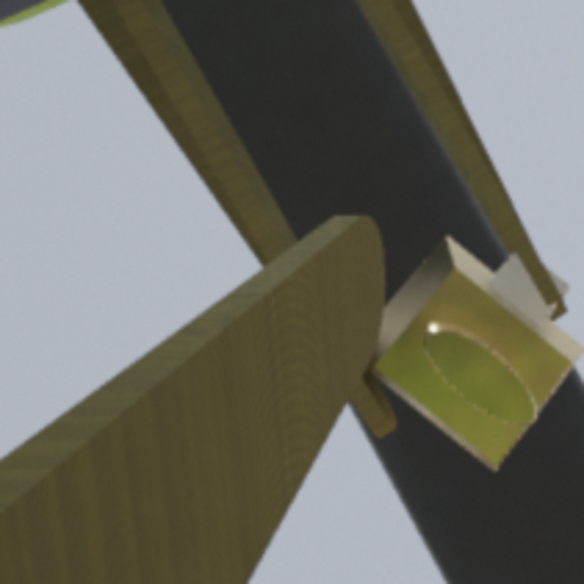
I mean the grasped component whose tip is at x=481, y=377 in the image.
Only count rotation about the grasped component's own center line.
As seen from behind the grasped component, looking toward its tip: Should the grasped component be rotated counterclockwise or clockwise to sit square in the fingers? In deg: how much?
20 degrees counterclockwise
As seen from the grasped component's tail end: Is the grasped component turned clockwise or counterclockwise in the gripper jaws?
clockwise
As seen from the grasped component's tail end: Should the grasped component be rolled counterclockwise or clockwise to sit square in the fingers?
counterclockwise
